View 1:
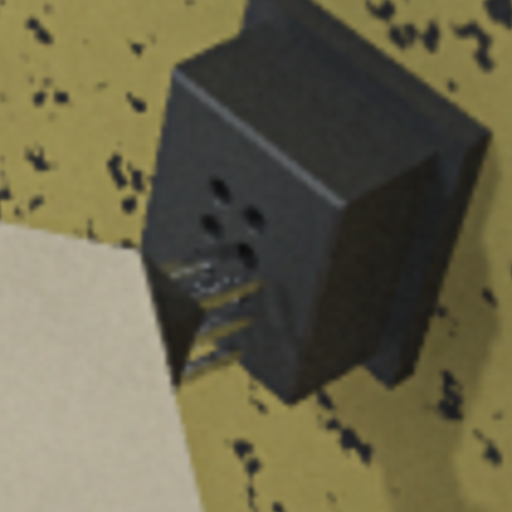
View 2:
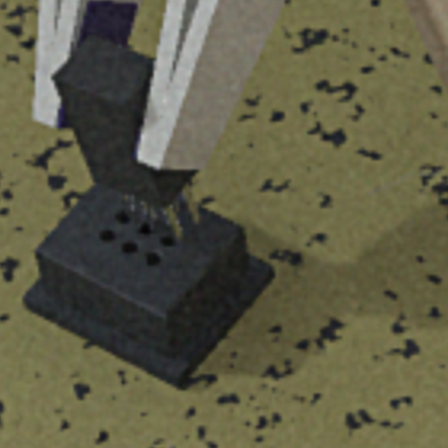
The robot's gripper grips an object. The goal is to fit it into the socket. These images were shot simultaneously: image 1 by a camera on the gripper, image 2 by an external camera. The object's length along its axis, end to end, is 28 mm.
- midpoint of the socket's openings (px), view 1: (228, 242)
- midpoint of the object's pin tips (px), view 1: (231, 301)
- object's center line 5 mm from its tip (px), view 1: (182, 321)
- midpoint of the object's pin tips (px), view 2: (165, 220)
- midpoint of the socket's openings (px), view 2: (138, 237)
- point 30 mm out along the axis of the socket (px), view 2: (108, 88)
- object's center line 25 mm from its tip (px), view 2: (113, 85)
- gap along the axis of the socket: 1.9 mm
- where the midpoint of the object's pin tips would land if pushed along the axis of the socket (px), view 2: (167, 229)
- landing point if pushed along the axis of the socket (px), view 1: (251, 289)
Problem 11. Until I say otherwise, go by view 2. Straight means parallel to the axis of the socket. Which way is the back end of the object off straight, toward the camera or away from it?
Away from the camera, by 6.4°.
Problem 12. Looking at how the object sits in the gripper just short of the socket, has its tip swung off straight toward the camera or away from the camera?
Its tip has swung 6.4° toward the camera.
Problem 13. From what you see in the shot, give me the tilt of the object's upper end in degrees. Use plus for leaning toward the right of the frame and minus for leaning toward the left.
-7.0°
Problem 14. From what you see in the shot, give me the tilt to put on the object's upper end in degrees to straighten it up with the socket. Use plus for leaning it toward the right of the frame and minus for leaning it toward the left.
7.0°
